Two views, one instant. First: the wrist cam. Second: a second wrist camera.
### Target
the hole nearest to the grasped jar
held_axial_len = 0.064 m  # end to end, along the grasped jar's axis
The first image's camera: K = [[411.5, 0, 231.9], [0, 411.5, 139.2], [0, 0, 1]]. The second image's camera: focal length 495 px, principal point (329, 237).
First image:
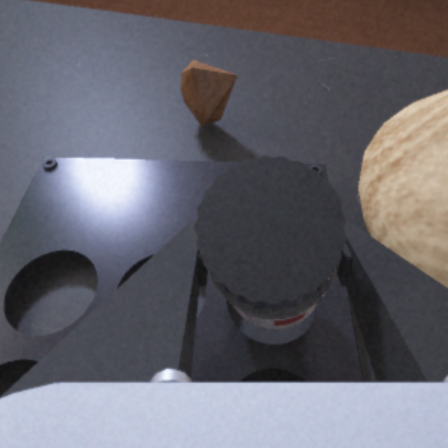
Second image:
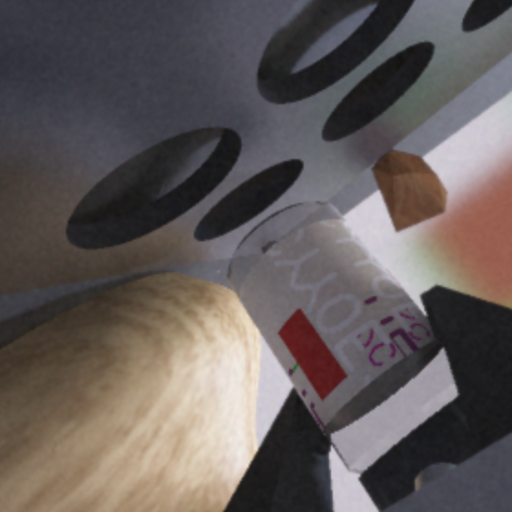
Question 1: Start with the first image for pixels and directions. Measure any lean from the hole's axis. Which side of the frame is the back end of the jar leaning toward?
Left
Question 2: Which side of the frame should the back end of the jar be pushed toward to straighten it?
Right
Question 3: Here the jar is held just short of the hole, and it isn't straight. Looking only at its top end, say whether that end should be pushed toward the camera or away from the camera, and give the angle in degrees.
Away from the camera, 19°
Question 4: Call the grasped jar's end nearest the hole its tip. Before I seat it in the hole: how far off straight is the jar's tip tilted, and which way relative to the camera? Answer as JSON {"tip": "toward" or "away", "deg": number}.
{"tip": "away", "deg": 19}
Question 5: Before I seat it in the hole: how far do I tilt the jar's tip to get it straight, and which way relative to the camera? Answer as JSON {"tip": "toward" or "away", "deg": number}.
{"tip": "toward", "deg": 19}
